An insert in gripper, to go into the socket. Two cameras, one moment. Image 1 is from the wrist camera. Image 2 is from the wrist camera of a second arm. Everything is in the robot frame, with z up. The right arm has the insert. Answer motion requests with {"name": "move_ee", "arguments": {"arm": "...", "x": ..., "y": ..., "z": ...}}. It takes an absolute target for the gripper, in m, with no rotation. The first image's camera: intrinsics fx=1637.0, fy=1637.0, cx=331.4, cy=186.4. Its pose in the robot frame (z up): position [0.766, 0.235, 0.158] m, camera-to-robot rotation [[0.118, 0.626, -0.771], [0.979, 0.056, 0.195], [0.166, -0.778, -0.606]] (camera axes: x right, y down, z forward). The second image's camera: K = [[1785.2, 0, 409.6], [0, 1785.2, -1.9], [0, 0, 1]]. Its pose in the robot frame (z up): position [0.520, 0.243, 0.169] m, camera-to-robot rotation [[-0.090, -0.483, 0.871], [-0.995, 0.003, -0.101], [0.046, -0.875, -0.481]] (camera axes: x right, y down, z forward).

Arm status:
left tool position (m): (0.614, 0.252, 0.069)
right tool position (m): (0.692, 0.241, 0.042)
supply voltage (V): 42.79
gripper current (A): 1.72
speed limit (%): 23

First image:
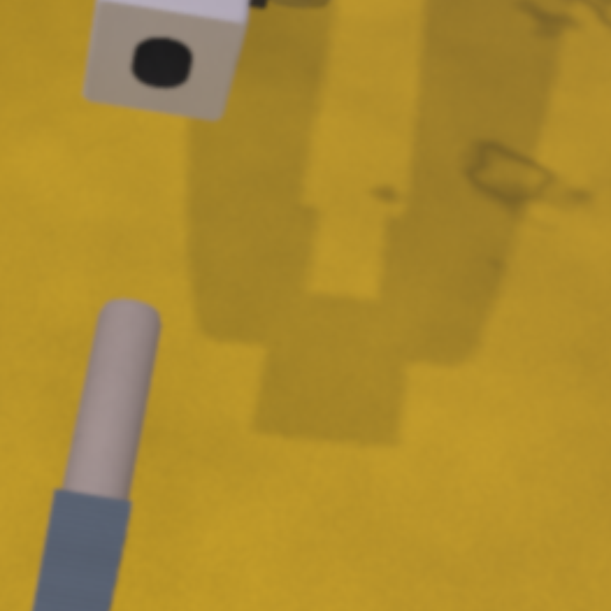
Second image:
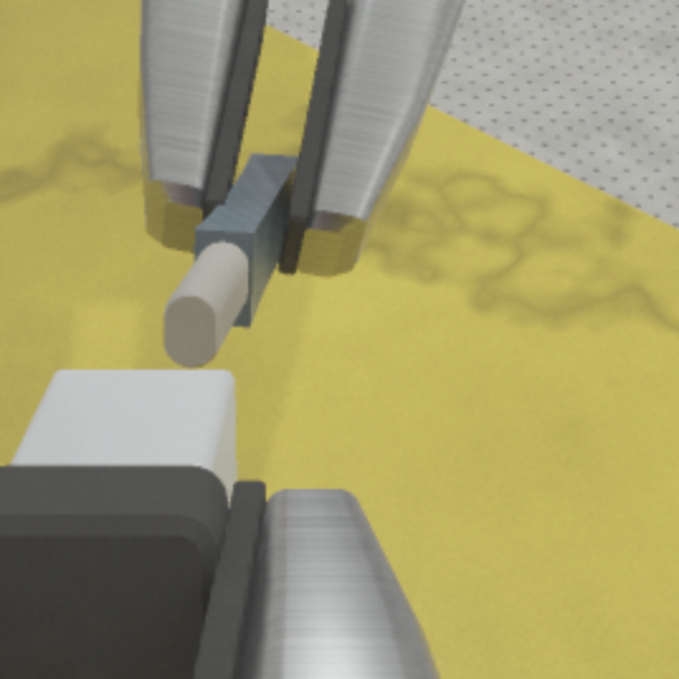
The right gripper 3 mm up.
{"name": "move_ee", "arguments": {"arm": "right", "x": 0.692, "y": 0.241, "z": 0.045}}
